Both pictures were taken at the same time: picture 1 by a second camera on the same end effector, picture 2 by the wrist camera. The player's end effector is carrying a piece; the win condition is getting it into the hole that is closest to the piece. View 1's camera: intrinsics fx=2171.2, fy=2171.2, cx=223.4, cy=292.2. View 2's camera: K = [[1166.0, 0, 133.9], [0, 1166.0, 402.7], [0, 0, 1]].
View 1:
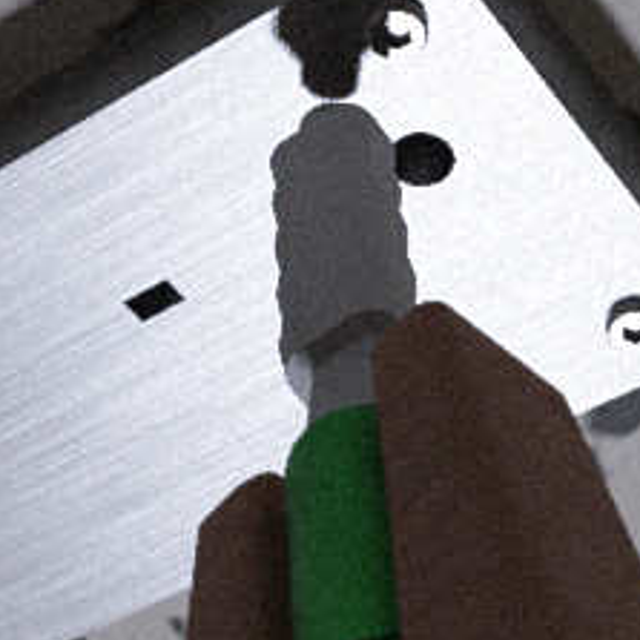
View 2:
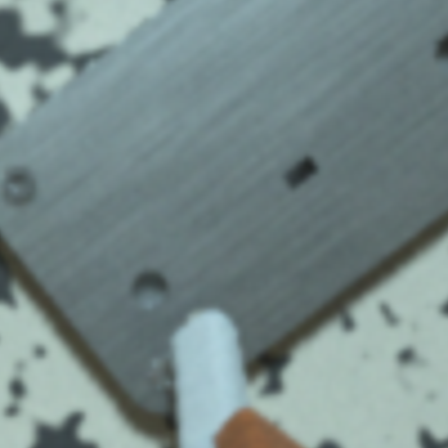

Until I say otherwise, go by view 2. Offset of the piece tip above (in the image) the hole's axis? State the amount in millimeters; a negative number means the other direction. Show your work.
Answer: Tip at (202, 325), hole at (149, 289)
Gap along the axis ≈ 2.9 mm
Pushed straight in, it lands at (199, 320)
Its miss has a component of 32.1 px toward the bottom of the picture
Scale that way ≈ 7.89 px/mm
Offset = 32.1 / 7.89 = 4.1 mm
Final answer: -4.1

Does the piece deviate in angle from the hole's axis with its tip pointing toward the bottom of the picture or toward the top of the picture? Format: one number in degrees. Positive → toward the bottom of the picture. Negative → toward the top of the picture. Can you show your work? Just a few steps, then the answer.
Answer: Tip at (202, 325)
20 mm back along its center line: (212, 398)
If it were straight, that would be at (232, 359)
The difference has a component of 39.8 px toward the bottom of the picture
At about 9.02 px/mm, that's 39.8 / 9.02 = 4.4 mm
Its rear end leans asin(4.4 / 20) = 13° that way, so its tip points toward the top of the picture
Final answer: -13

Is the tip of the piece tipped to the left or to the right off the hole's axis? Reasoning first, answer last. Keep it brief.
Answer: Tip at (202, 325)
20 mm back along its center line: (212, 398)
If it were straight, that would be at (232, 359)
The difference has a component of 18.1 px to the left
At about 9.15 px/mm, that's 18.1 / 9.15 = 2.0 mm
Its rear end leans asin(2.0 / 20) = 6° that way, so its tip points to the right
Final answer: Right
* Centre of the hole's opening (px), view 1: (421, 159)
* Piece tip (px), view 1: (329, 130)
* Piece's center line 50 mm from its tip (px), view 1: (376, 558)
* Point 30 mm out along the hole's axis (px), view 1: (404, 468)
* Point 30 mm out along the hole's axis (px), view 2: (184, 336)
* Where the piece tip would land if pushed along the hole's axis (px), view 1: (331, 105)

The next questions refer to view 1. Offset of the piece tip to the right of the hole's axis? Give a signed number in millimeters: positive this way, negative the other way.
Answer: -6.3

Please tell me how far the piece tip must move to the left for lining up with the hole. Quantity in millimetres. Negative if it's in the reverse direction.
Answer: -6.3

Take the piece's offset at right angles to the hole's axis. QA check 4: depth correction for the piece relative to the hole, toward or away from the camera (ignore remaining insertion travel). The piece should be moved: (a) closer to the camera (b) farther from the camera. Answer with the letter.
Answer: b

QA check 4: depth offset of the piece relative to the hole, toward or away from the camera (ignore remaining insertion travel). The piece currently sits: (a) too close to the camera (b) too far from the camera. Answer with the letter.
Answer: a
